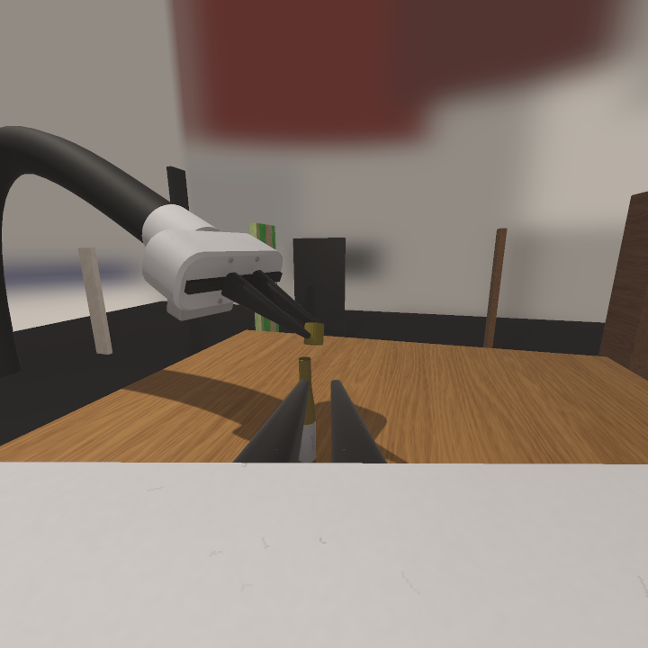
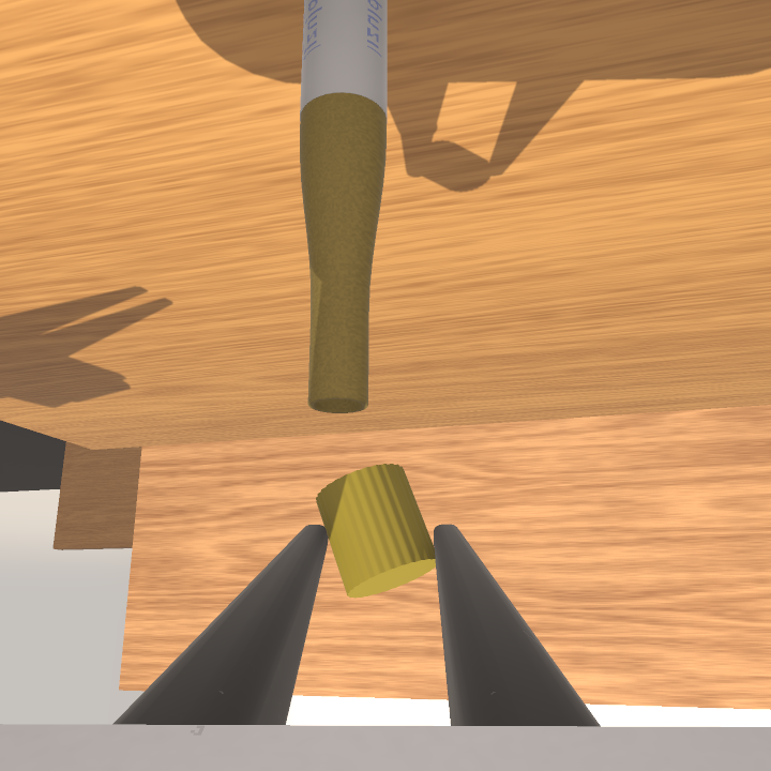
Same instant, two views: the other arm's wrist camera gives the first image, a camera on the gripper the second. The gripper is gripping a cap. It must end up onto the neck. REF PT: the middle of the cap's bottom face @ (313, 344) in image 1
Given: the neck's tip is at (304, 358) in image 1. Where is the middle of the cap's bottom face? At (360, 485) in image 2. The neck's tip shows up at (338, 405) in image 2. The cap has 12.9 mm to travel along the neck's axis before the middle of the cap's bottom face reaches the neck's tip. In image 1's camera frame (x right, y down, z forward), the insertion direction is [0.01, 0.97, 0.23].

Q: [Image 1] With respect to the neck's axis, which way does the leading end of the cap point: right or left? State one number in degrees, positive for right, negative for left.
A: -4
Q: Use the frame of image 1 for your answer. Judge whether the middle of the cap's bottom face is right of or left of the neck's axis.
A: Right
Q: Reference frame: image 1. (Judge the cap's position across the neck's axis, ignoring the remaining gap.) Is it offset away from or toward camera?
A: Toward
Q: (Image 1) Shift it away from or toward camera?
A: Away
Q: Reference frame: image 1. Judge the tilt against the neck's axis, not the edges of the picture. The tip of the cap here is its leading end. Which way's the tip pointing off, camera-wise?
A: Toward the camera.
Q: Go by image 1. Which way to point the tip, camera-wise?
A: Away from the camera.
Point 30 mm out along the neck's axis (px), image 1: (304, 324)
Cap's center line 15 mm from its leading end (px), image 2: (388, 564)
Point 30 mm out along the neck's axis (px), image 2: (334, 582)
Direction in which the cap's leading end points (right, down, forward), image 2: [-0.34, -0.85, 0.41]
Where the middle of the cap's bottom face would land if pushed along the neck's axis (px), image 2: (360, 415)
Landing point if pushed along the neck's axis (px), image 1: (313, 358)
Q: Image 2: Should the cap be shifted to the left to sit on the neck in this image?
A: Yes
